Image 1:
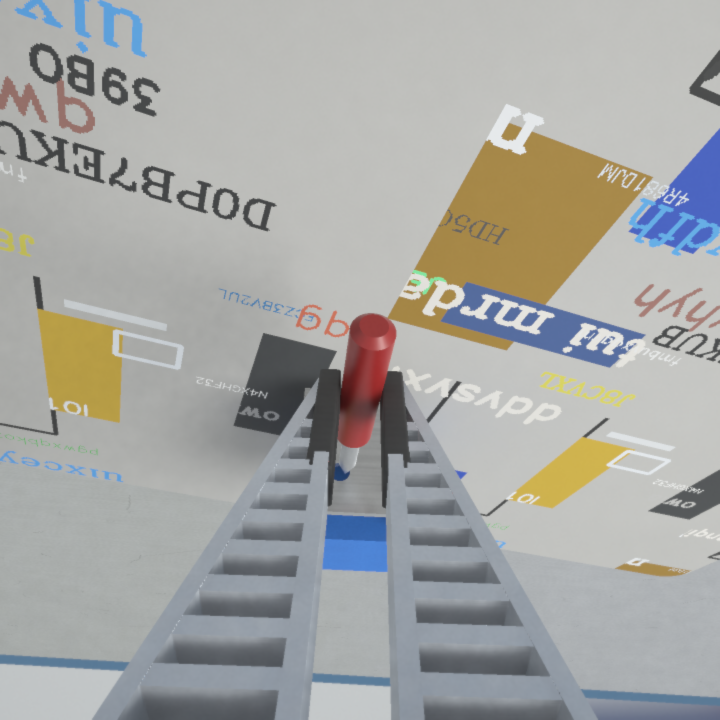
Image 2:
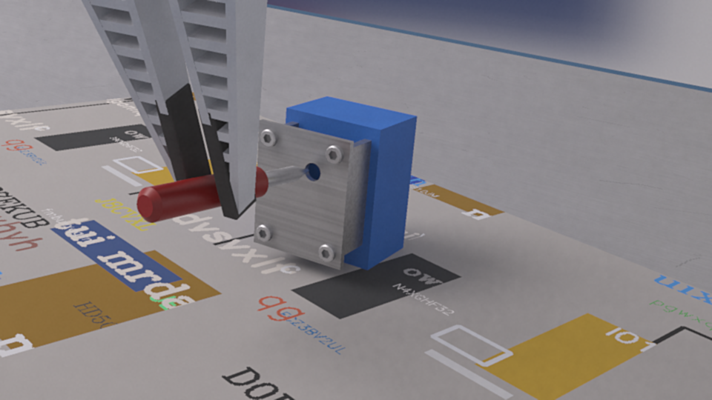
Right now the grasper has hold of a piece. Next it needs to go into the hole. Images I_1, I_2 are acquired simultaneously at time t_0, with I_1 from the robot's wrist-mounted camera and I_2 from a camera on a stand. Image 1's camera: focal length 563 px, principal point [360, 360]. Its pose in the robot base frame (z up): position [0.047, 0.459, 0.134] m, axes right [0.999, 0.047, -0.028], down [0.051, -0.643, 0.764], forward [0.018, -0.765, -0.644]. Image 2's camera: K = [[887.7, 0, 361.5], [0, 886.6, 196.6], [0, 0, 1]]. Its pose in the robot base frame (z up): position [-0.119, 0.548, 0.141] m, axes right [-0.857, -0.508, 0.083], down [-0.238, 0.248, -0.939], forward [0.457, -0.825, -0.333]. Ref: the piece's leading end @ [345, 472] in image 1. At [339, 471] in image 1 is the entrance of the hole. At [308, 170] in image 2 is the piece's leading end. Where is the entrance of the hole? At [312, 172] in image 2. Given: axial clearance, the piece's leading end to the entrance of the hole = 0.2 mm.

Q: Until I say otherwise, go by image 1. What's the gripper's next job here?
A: Tilt the piece's tail end 3.3° left and 4.8° away from the camera, pivoting on its leading end. Shift the piece 1.9 mm left. Then push it straight in.

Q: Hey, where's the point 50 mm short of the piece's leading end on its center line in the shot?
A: [360, 394]

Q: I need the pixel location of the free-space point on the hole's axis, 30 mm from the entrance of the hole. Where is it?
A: [341, 422]

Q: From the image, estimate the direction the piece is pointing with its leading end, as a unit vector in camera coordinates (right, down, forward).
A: [-0.10, 0.57, 0.81]

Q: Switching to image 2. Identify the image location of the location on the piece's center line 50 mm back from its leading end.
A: [213, 191]

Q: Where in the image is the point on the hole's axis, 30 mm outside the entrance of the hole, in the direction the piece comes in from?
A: [262, 192]

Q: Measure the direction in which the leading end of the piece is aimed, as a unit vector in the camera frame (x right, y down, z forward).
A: [0.55, -0.15, 0.82]

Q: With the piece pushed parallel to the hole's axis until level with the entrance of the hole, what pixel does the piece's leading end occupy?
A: [308, 170]

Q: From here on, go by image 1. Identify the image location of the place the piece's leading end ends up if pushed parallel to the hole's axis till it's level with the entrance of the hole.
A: [345, 472]

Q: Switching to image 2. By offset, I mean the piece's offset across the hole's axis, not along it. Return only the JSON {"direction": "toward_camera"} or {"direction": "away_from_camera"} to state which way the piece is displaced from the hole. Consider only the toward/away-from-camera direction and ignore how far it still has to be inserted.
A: {"direction": "away_from_camera"}

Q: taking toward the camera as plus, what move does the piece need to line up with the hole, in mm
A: +1.5 mm
